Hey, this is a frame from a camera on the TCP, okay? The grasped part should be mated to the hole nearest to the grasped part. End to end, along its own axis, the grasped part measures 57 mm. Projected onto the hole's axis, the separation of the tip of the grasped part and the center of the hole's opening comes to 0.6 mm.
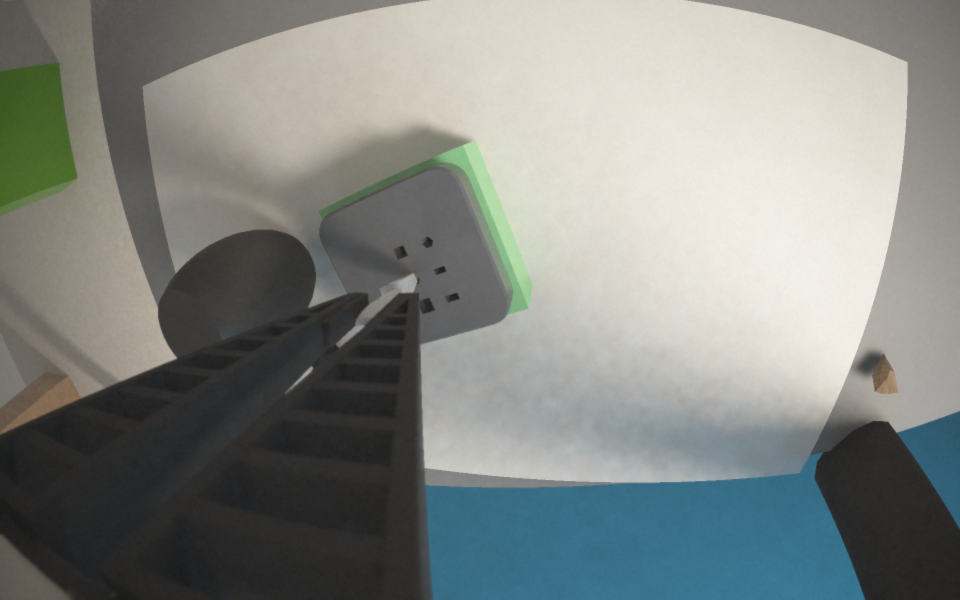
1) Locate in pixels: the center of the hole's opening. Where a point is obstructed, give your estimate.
(413, 279)
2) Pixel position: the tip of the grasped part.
(412, 276)
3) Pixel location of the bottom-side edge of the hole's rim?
(413, 285)
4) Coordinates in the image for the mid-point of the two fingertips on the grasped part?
(384, 303)
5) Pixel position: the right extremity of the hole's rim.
(419, 280)
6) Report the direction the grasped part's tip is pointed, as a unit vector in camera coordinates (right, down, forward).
[0.08, -0.26, 0.96]
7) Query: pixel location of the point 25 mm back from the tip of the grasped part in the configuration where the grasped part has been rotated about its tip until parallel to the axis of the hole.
(389, 304)
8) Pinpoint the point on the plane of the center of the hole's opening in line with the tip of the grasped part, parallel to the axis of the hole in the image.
(412, 276)
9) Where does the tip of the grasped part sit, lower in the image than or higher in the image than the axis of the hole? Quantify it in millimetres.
1.5 mm higher
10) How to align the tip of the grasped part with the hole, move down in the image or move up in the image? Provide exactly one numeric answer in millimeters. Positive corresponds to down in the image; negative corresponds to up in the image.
1.5
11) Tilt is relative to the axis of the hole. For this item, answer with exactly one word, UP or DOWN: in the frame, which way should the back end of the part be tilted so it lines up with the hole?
DOWN
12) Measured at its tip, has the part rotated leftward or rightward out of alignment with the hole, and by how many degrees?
Leftward, 5°
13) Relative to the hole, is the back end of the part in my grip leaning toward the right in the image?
Yes
